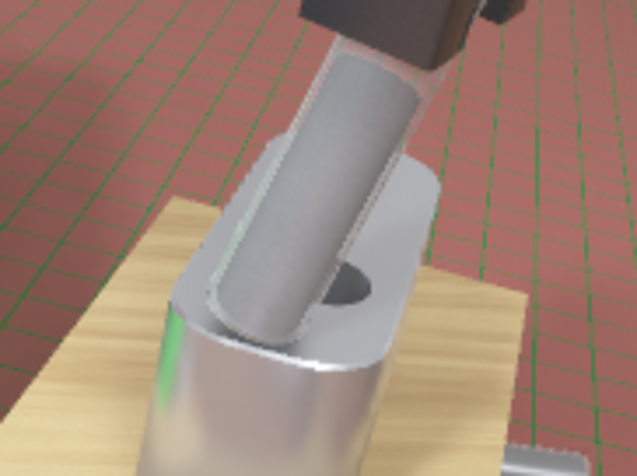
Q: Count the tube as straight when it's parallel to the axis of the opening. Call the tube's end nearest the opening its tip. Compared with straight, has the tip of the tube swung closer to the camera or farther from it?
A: closer
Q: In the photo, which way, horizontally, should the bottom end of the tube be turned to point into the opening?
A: Right
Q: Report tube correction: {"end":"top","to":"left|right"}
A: {"end":"top","to":"left"}
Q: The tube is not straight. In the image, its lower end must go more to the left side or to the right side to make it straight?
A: right
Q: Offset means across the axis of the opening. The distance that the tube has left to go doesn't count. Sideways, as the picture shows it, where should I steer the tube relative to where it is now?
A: Further right
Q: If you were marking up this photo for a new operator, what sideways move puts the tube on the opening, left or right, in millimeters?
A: Right, 8 mm
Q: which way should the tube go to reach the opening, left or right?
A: right
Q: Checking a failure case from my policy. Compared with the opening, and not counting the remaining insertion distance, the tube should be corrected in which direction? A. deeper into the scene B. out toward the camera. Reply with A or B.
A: A
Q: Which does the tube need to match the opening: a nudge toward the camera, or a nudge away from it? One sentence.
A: It needs a nudge away from the camera.
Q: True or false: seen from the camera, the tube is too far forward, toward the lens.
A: True
